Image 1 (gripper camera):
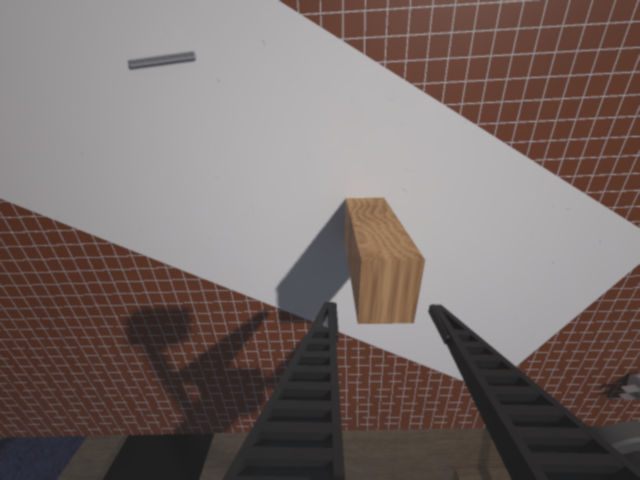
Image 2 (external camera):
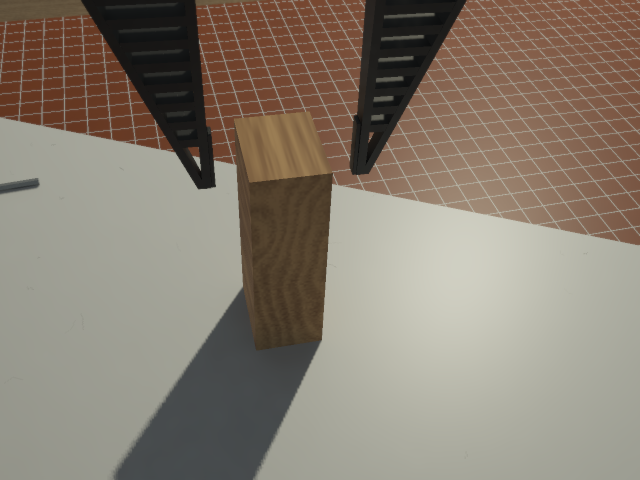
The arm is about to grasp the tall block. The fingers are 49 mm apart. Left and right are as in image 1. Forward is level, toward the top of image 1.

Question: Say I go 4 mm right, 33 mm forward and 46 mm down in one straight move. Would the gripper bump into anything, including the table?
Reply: No
